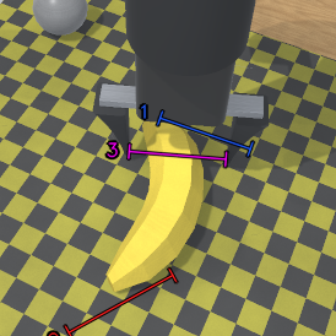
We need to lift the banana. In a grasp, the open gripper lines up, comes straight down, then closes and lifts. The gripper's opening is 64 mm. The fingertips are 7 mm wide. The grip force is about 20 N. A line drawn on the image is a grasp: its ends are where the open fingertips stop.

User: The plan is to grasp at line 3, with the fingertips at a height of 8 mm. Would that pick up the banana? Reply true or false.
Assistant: true
